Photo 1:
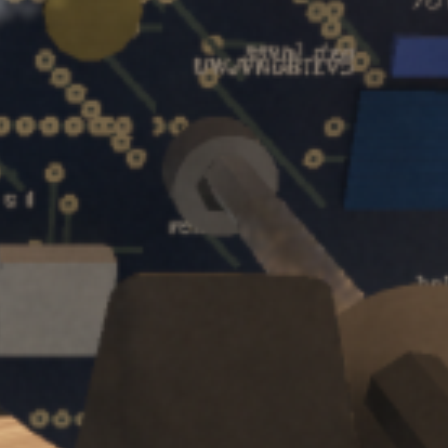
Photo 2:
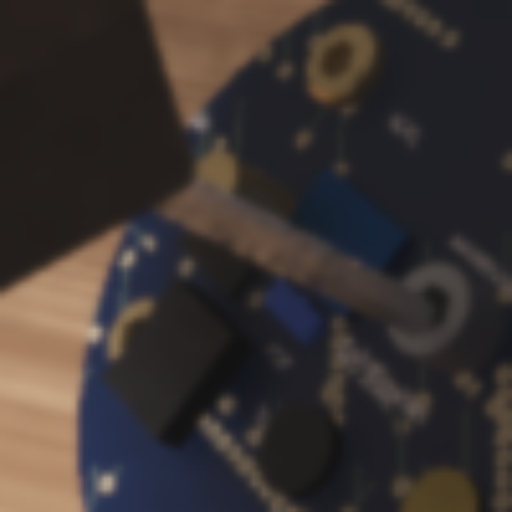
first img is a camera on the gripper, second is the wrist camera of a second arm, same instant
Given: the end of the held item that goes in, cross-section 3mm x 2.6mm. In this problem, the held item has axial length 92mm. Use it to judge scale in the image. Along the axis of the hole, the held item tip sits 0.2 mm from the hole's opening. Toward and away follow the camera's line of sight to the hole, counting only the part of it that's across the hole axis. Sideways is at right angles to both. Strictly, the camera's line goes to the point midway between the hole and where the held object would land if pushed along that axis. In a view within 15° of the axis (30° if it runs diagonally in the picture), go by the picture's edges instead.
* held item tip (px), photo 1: (227, 174)
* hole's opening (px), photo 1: (225, 186)
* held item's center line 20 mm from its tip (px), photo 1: (305, 274)
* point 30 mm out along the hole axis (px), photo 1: (347, 376)
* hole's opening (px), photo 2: (427, 308)
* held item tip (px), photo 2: (419, 317)
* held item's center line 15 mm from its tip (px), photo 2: (279, 246)
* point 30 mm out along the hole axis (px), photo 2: (137, 141)
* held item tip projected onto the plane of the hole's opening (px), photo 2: (420, 318)
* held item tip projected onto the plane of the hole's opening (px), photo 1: (226, 174)
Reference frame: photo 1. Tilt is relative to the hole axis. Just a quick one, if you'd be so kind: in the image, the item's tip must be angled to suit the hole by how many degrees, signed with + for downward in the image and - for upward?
-2°
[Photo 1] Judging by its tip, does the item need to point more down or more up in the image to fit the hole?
up
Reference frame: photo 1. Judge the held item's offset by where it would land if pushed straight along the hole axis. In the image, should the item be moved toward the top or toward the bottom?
Bottom
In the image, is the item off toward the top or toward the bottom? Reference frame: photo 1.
Top
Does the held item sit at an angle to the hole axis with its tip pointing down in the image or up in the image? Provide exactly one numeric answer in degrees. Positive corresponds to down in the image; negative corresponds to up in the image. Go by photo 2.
-2
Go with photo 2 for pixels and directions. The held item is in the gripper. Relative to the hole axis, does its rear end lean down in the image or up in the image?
down
